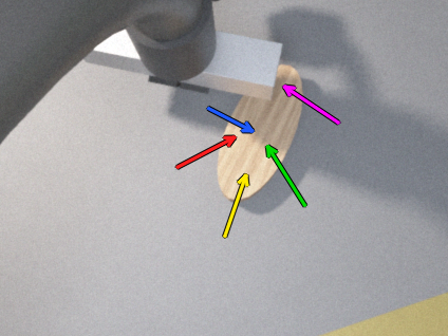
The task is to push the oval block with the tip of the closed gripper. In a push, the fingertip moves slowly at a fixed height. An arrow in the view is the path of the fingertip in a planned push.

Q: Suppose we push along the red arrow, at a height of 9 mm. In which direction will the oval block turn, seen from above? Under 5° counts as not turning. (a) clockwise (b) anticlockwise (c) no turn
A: c
